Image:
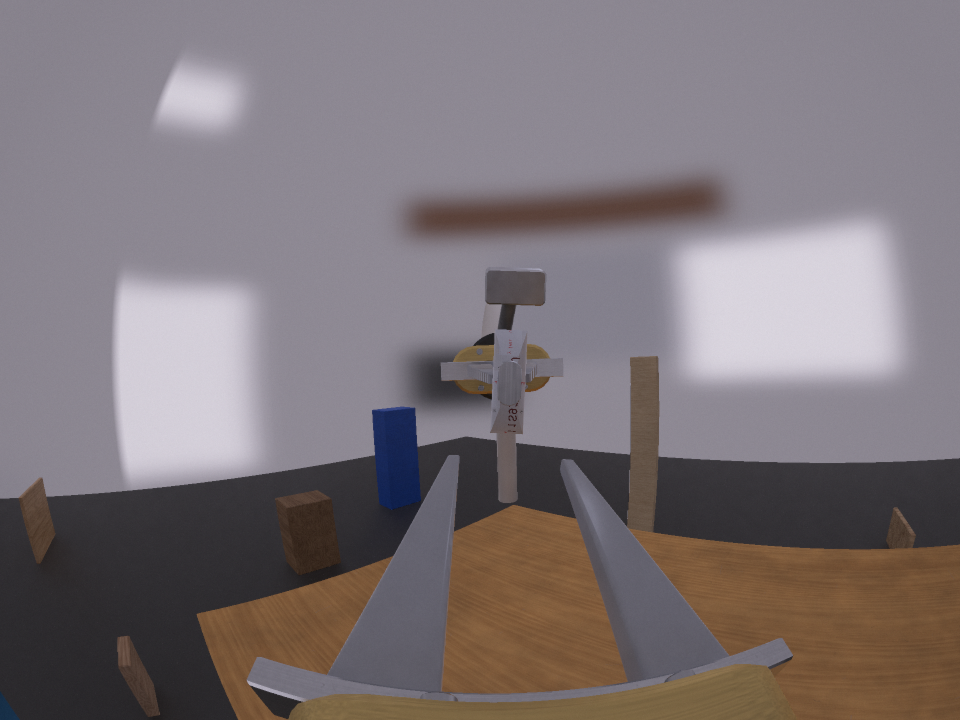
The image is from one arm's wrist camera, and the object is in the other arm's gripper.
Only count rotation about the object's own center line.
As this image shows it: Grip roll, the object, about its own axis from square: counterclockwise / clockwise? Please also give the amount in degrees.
clockwise, 5 deg
